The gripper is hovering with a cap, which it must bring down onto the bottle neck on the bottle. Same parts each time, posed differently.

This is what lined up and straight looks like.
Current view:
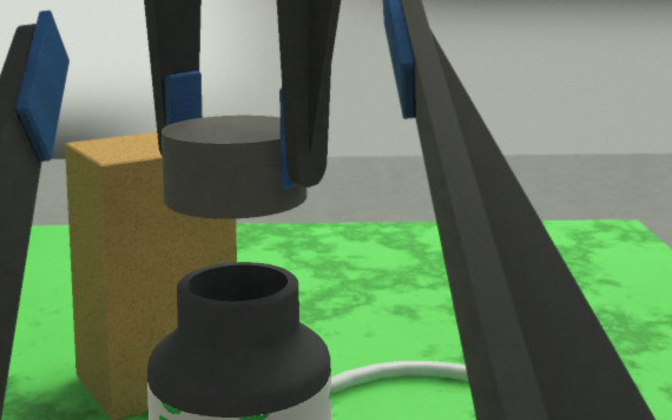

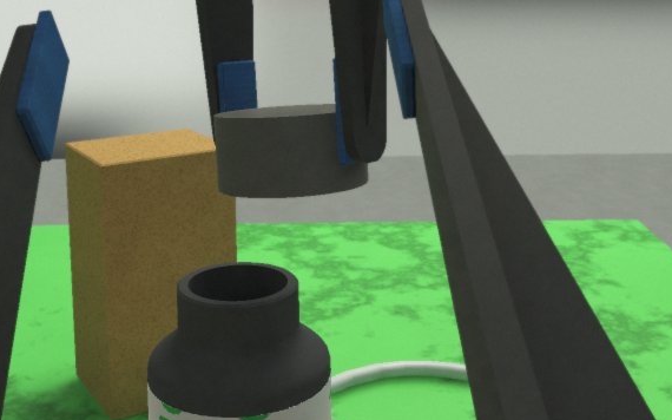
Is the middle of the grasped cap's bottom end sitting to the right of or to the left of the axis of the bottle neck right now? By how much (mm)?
right, 13 mm
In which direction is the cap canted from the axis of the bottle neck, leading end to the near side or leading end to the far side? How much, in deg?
near side, 6.1°
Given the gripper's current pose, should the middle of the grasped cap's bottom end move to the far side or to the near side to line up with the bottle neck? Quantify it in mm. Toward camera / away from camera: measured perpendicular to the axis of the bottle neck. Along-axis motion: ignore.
far side, 11 mm
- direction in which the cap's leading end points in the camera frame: [0.06, 1.00, 0.03]
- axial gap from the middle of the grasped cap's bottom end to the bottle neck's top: 26 mm

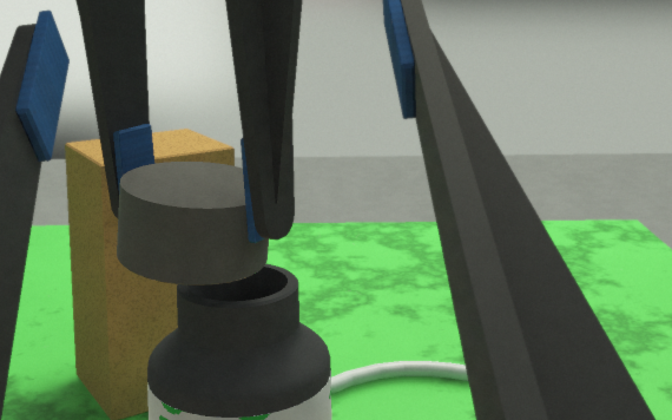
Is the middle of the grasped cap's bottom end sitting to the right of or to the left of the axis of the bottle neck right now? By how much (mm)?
left, 10 mm
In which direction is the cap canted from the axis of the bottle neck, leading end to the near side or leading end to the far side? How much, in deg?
far side, 3.2°
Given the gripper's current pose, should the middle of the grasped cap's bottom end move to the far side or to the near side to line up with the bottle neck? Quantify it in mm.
far side, 10 mm
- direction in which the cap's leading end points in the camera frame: [-0.08, 0.98, 0.18]
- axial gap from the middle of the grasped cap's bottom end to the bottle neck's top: 11 mm

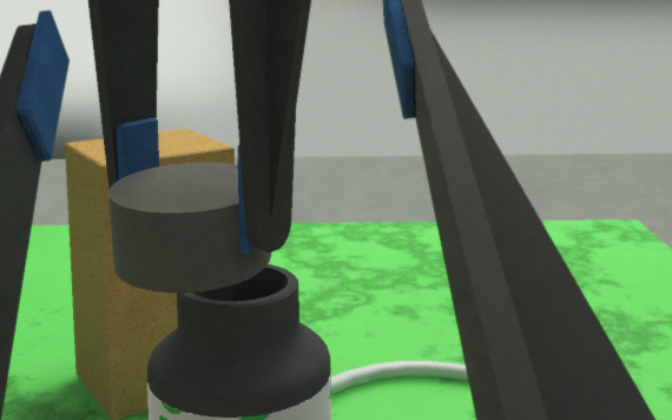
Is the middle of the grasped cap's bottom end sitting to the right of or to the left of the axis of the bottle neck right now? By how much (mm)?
left, 10 mm
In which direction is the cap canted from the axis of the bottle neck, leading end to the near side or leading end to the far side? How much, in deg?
far side, 3.4°
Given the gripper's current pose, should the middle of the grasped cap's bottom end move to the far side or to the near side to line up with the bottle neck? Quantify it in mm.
far side, 18 mm
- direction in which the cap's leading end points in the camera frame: [0.03, 0.98, 0.19]
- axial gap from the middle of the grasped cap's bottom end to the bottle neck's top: 13 mm

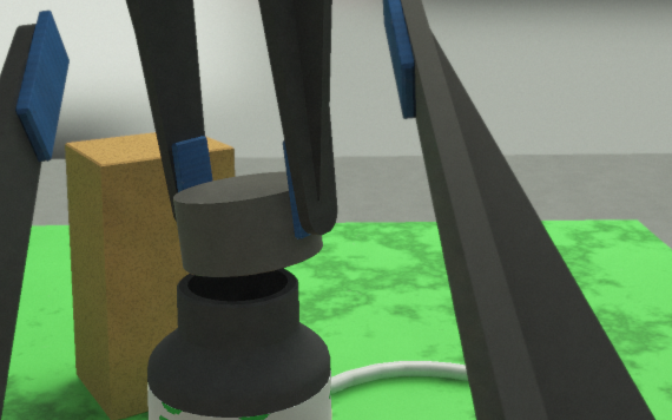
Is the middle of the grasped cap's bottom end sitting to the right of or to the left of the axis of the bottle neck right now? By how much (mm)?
right, 4 mm
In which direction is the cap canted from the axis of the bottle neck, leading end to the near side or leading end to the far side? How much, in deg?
near side, 4.9°
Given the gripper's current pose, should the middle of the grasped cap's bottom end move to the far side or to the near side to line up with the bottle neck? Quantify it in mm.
near side, 1 mm
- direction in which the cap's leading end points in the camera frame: [0.13, 0.99, 0.06]
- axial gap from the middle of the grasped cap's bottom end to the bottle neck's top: 6 mm

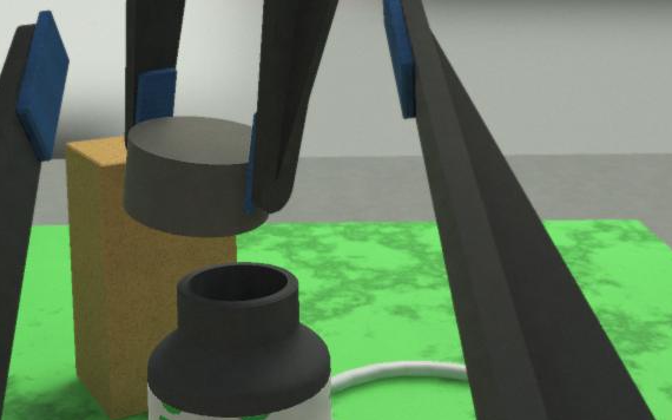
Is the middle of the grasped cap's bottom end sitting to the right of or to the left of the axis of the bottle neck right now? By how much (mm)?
left, 9 mm
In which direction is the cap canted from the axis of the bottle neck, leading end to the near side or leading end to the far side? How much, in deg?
far side, 6.6°
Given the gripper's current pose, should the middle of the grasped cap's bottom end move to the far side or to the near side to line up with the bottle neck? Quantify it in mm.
far side, 3 mm
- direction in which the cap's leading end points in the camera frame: [-0.12, 0.97, 0.23]
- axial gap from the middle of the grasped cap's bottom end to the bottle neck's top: 20 mm

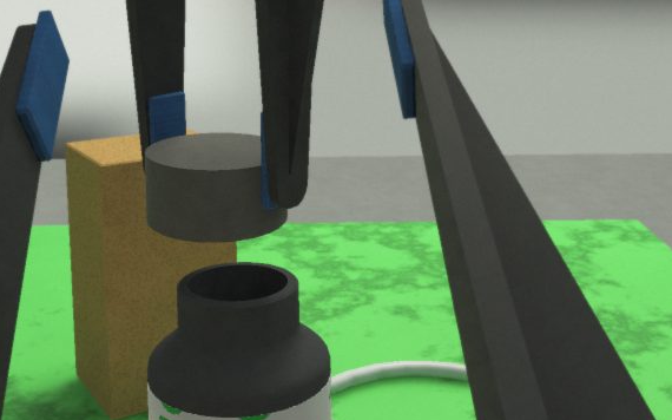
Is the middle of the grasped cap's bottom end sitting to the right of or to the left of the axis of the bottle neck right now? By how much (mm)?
left, 5 mm
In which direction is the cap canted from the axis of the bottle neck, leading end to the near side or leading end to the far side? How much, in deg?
far side, 2.7°
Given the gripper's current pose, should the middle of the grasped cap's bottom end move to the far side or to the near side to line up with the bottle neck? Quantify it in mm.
near side, 4 mm
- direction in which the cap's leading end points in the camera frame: [-0.01, 0.98, 0.18]
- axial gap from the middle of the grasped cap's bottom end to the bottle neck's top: 15 mm

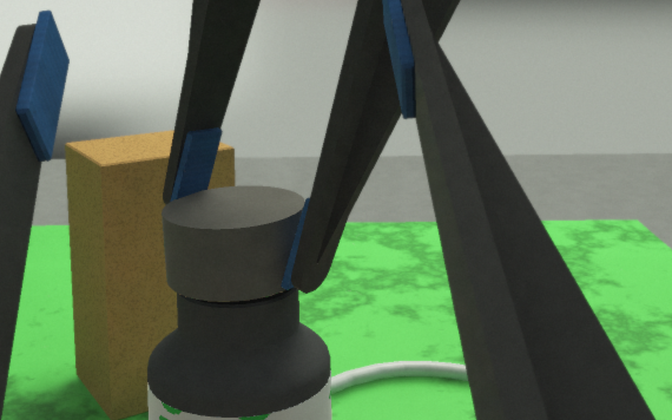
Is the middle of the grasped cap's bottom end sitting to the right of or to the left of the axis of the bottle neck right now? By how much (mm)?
0 mm
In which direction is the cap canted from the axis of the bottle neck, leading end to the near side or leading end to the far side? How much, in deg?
far side, 0.9°
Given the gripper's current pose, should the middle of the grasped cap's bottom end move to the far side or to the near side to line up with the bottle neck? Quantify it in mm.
0 mm
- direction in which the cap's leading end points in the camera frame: [0.05, 0.99, 0.15]
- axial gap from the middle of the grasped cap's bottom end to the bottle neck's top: 2 mm
